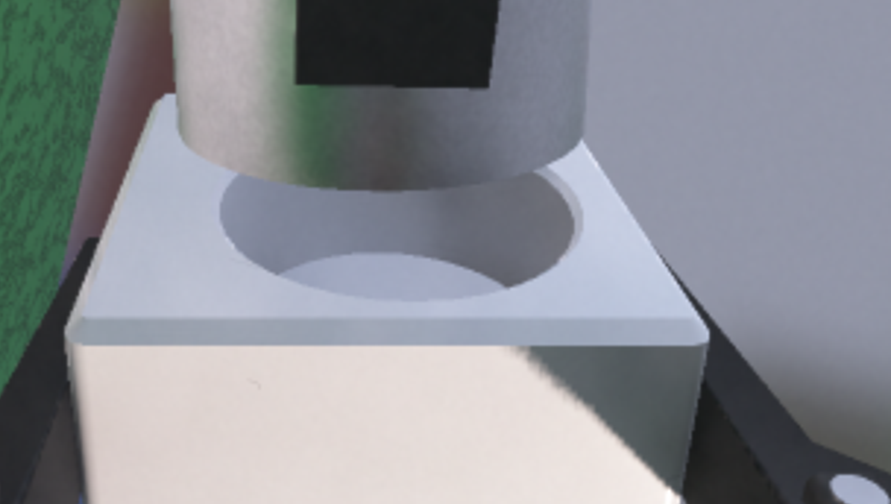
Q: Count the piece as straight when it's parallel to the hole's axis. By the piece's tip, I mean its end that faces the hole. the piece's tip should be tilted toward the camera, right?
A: no
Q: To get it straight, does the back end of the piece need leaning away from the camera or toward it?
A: Toward the camera
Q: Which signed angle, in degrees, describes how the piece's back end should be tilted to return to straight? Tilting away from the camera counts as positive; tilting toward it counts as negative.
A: -5.2°
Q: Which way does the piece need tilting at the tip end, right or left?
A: Left
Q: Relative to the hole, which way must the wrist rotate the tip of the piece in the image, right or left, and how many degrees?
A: Left, 1.8 degrees
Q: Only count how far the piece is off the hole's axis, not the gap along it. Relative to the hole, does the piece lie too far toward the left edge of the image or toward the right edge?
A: It lies too far toward the left edge.
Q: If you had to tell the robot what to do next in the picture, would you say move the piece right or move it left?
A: I'd say move it right.
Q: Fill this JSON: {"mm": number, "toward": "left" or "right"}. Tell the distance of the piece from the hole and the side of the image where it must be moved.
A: {"mm": 2, "toward": "right"}
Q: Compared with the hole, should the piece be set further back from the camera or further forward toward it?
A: Further back
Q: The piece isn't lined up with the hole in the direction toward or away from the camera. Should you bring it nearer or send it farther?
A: Farther
